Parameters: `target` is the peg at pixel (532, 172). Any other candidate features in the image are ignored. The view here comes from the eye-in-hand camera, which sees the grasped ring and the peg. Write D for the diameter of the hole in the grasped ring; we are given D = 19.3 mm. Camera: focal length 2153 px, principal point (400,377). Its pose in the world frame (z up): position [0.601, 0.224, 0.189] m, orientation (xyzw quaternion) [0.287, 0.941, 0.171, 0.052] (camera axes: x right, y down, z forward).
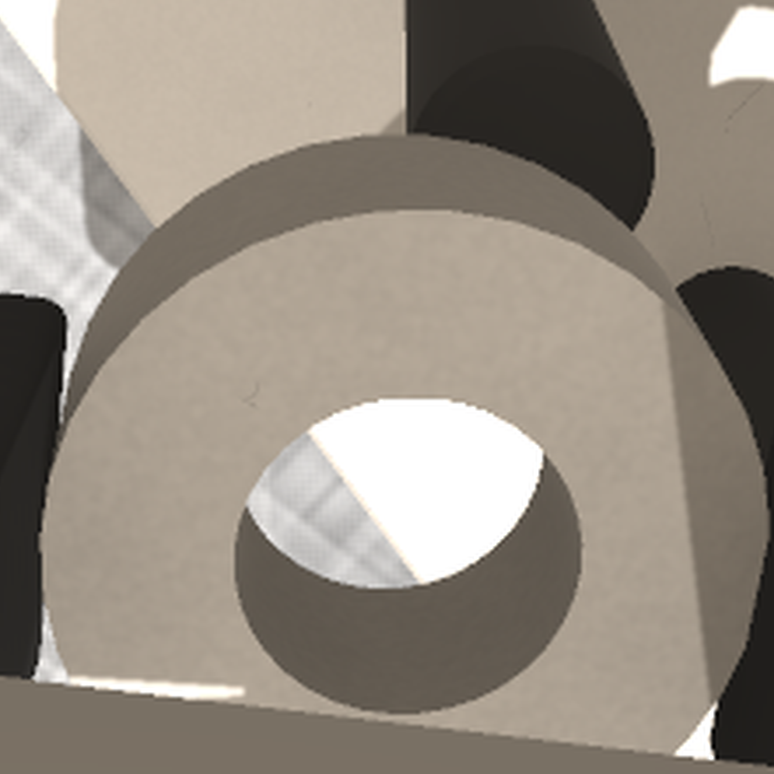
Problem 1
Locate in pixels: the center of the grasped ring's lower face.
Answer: (389,448)

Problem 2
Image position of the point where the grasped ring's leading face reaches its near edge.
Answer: (358,135)

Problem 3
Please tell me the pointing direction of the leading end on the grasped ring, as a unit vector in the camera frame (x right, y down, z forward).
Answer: [-0.07, -0.36, 0.93]

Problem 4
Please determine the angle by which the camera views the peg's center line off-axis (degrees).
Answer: 15.6

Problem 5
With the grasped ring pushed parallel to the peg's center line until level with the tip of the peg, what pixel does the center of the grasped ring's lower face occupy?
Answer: (389,399)

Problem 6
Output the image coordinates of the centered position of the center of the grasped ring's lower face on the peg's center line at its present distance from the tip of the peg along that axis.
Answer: (540,209)

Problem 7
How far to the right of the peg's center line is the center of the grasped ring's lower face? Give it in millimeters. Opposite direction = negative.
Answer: -10.4

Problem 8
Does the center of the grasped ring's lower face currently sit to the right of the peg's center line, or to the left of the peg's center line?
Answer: left

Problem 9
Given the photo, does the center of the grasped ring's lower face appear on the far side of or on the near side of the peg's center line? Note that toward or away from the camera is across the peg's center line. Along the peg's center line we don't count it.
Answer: far side

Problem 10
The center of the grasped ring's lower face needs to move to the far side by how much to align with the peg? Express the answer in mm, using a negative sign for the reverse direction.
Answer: -14.5

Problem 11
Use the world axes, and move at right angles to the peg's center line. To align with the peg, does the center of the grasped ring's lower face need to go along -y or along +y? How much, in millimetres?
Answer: 7.7 mm -y

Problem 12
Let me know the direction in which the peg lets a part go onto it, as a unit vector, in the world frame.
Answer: [0.00, 0.00, -1.00]

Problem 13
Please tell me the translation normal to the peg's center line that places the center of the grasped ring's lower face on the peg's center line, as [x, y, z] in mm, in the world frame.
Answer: [-16.1, -7.7, 0.0]

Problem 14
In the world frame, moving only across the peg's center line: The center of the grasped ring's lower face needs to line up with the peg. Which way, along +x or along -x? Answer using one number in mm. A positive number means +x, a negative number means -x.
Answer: -16.1

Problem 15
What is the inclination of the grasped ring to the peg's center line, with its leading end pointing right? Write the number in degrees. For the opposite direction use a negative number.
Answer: -4.1

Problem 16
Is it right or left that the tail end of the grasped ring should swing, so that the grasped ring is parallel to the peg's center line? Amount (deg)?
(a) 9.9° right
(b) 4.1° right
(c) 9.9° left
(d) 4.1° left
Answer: d
